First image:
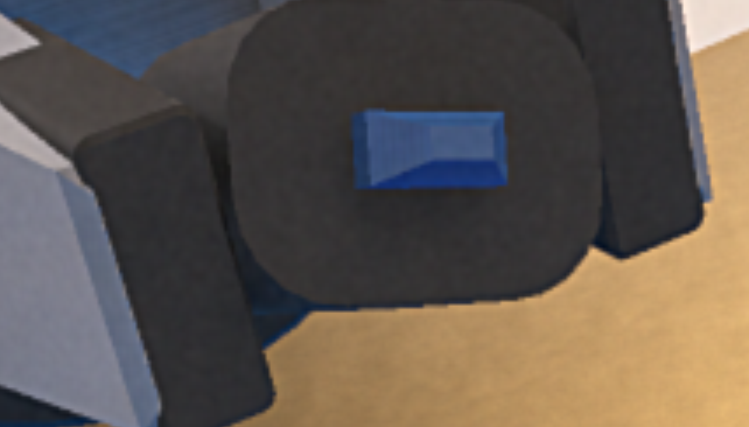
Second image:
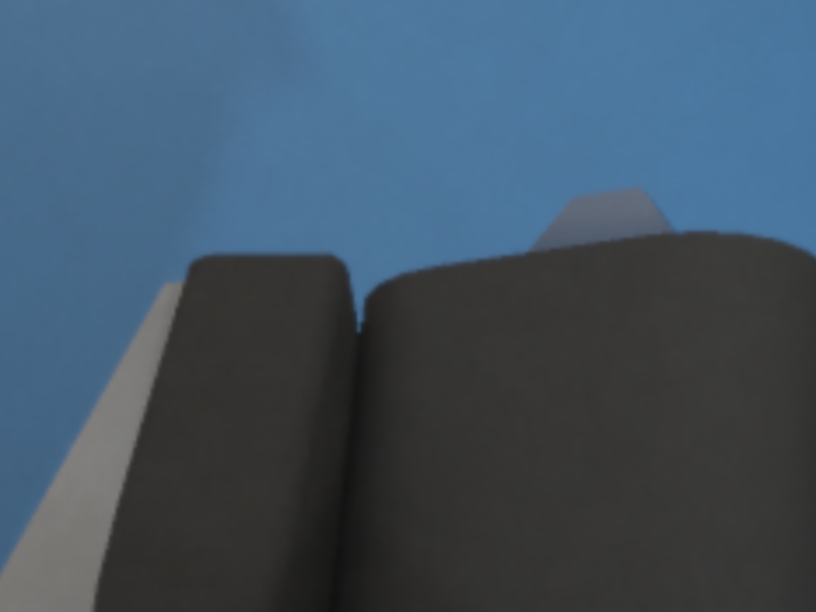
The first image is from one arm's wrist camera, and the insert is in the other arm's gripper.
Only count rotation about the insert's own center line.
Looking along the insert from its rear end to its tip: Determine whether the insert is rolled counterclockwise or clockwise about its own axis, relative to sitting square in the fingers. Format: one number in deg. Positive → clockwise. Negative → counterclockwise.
-19
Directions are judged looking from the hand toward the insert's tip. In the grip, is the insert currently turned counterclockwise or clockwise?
counterclockwise
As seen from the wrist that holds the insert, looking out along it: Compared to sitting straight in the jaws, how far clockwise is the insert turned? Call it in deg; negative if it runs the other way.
-19
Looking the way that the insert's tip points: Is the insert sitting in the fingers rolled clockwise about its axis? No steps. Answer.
no
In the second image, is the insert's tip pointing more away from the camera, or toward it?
away
